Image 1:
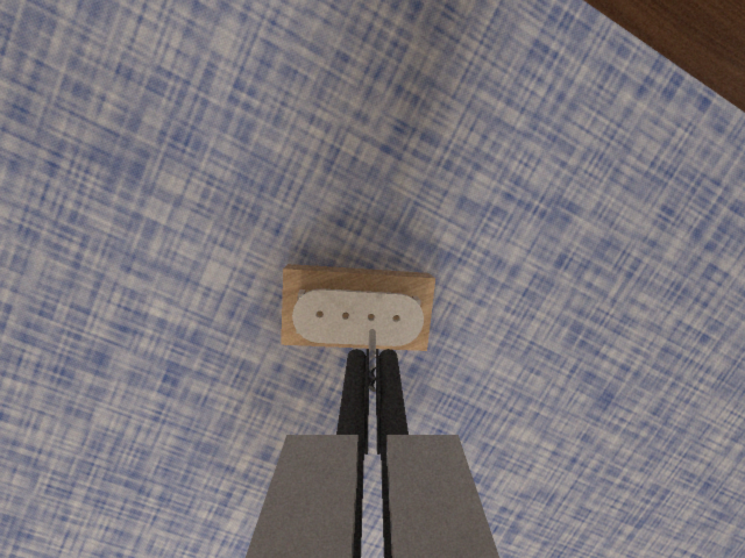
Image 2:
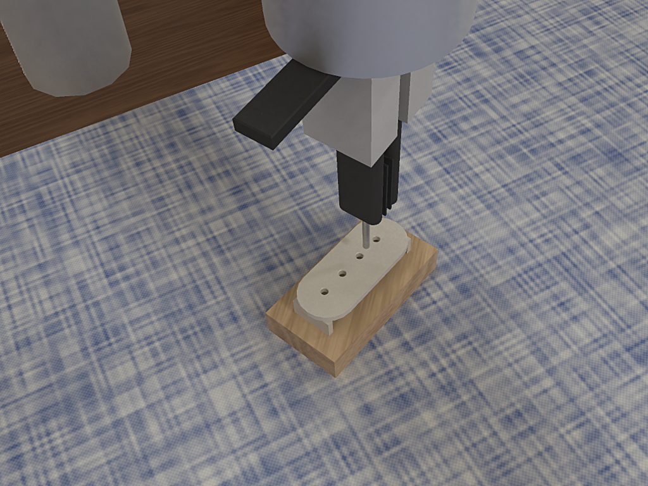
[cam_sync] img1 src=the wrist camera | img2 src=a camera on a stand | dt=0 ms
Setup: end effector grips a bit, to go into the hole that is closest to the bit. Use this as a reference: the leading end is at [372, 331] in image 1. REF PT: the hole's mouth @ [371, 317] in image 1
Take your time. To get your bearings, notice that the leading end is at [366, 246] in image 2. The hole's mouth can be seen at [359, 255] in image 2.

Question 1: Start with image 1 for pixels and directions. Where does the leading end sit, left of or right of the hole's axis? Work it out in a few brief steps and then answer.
Leading end at [372, 331], hole at [371, 317]
Gap along the axis ≈ 10.9 mm
Pushed straight in, it lands at [370, 324]
Its miss has a component of 2.3 px left
Scale that way ≈ 1.86 px/mm
Offset = 2.3 / 1.86 = 1.2 mm
Answer: Left
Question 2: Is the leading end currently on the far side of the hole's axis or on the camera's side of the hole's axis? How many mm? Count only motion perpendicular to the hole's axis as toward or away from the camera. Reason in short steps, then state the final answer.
Image 1: leading end at [372, 331], hole at [371, 317]
Image 2: leading end at [366, 246], hole at [359, 255]
Let g be the gap along the axis, d the offset away from image 1's camera, and s the offset to the right in image 1
s ≈ -1.2 mm
In image 1 it looks 7.4 mm out along the axis: 0.32 g + 0.95 d + 0.01 s = 7.4
In image 2 it looks 4.5 mm out along the axis: 0.61 g - 0.3 d + 0.74 s = 4.5
Solving: g = 10.9 mm, d = 4.1 mm
Answer: Far side, 4.1 mm
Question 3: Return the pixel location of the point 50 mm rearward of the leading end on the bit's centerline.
[372, 386]
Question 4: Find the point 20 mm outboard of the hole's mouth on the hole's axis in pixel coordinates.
[374, 330]
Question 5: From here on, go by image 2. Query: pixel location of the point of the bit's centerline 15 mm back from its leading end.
[366, 229]
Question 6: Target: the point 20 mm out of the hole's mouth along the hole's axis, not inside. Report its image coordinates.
[359, 230]
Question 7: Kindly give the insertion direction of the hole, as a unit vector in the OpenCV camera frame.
[0.05, 0.62, 0.78]
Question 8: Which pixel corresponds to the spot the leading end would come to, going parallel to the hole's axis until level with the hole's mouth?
[366, 259]
